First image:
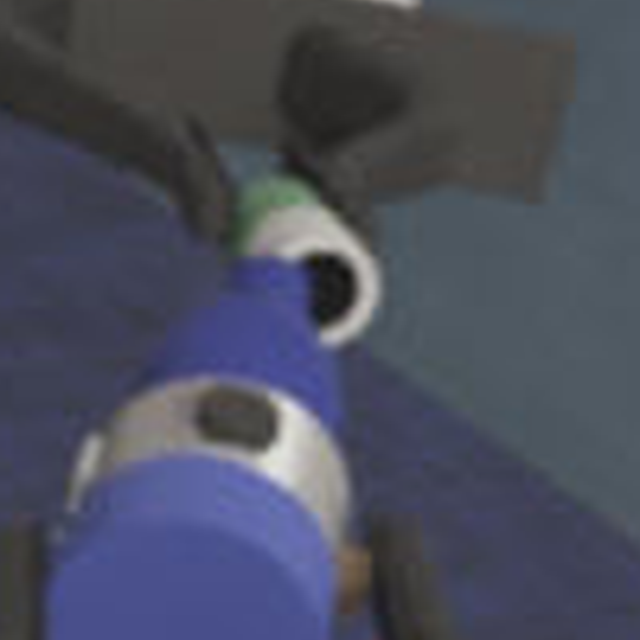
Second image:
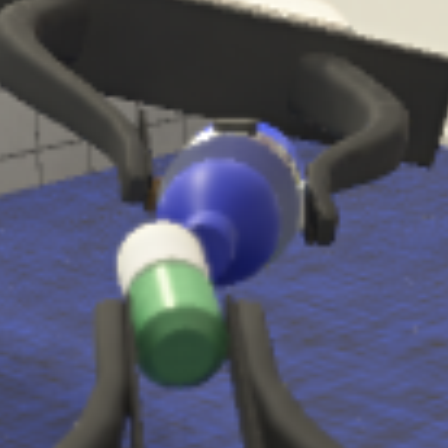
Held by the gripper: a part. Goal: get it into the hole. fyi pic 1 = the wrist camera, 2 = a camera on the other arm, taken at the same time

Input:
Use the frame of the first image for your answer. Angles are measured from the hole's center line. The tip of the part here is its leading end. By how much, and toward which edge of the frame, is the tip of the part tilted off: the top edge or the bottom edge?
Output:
10.6° toward the top edge
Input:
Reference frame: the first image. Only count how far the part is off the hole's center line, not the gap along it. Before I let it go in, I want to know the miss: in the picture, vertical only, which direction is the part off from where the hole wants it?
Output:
Up
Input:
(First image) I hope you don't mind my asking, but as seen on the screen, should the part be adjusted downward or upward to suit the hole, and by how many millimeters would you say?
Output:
Downward, 1.0 mm
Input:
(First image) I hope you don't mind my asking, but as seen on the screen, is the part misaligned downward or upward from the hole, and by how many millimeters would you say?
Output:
Upward, 1.0 mm
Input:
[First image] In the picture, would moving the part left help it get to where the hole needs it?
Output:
No
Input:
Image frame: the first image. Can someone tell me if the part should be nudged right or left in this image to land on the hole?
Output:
It should be nudged right.
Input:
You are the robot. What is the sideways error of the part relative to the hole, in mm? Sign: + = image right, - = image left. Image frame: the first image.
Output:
-5.3 mm
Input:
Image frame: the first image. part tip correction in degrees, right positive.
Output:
-16.5
